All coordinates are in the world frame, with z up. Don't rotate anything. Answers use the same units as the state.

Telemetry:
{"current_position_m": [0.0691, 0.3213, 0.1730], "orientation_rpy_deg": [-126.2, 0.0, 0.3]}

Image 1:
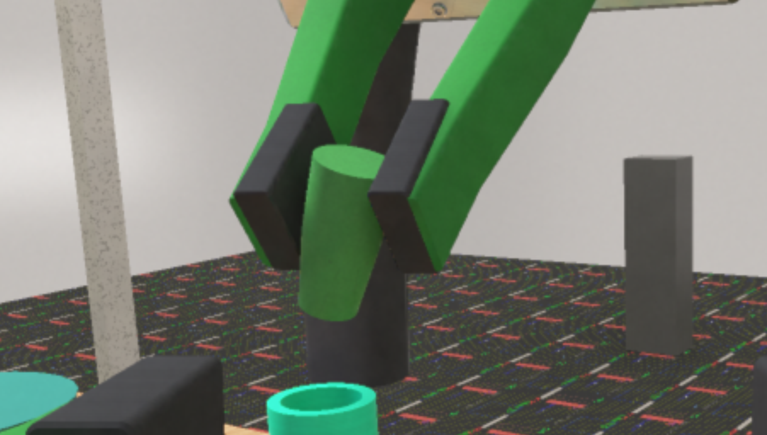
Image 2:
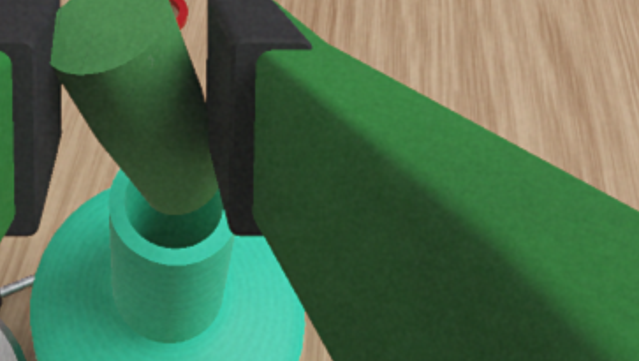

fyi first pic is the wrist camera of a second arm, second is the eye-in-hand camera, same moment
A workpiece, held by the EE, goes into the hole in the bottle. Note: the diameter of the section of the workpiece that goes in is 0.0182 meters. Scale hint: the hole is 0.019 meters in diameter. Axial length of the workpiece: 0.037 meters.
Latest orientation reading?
[-126.2, 0.0, 0.3]
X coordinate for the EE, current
0.0691 m
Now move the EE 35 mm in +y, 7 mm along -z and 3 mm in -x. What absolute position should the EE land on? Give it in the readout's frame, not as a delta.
[0.0661, 0.3563, 0.1660]
